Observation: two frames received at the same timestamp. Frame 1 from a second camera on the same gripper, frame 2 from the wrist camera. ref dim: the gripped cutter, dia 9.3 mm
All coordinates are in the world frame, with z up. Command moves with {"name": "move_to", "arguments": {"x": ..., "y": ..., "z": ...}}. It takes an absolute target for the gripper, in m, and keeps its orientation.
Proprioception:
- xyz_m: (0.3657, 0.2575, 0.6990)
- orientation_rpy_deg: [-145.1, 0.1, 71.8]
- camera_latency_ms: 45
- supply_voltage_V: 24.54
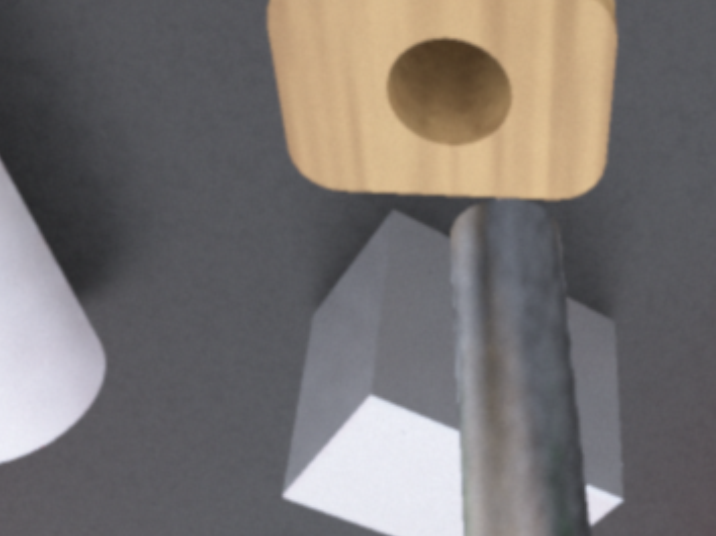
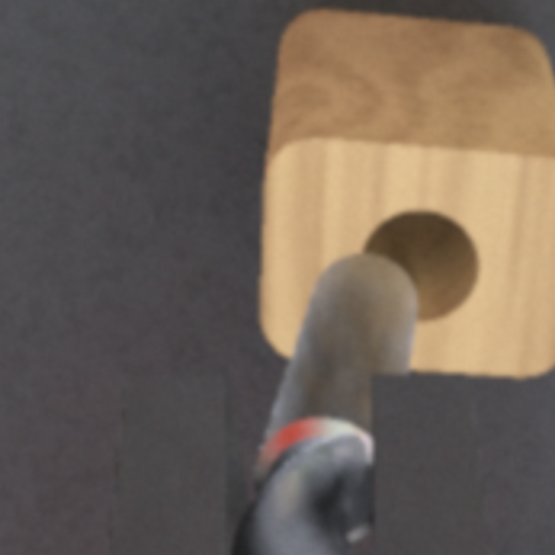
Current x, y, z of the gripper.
(0.3657, 0.2575, 0.6990)
